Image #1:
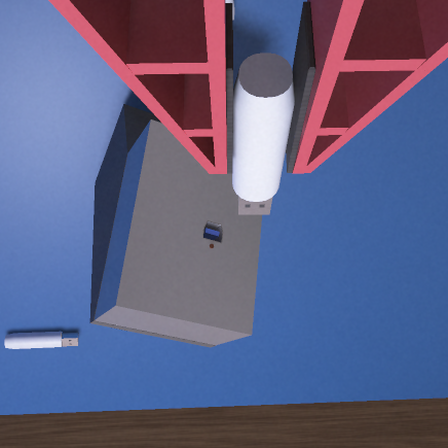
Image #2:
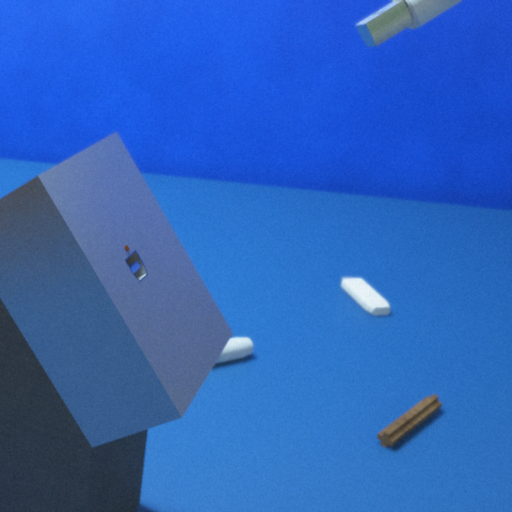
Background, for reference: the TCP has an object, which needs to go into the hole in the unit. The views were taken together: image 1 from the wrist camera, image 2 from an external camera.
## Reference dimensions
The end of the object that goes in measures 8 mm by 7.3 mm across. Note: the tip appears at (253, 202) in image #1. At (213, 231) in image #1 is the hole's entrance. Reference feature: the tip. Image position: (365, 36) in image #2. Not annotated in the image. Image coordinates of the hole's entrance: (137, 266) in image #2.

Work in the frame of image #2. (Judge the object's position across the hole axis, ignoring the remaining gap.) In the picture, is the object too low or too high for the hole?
It's too high in the picture.

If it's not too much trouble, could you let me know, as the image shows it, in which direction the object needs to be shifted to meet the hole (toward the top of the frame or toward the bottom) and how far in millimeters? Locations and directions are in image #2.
Toward the bottom of the frame, 29 mm

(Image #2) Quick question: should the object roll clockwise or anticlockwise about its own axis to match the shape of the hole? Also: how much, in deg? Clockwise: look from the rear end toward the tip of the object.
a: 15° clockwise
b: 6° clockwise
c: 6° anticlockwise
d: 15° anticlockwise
b

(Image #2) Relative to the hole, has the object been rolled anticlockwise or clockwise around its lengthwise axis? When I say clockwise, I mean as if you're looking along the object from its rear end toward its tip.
anticlockwise

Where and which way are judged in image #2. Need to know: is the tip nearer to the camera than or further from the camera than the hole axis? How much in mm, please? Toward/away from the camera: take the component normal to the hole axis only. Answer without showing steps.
further, 22 mm

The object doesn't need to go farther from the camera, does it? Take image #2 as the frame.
No, it doesn't.

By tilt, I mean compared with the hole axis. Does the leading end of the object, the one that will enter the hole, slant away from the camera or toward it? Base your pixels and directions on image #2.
toward

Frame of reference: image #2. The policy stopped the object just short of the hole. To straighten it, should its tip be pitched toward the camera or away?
Its tip should be pitched away from the camera.
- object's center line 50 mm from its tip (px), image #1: (265, 82)
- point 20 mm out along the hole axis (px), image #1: (234, 216)
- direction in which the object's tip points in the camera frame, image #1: [0.03, 0.38, 0.93]
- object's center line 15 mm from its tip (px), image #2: (413, 6)
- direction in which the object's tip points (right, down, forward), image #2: [-0.85, 0.51, 0.12]
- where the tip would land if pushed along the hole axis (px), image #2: (124, 172)
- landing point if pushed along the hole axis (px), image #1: (147, 278)

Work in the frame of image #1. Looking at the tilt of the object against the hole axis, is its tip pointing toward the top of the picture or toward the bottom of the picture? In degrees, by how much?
down, 2°

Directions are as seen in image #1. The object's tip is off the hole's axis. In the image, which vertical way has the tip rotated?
Down
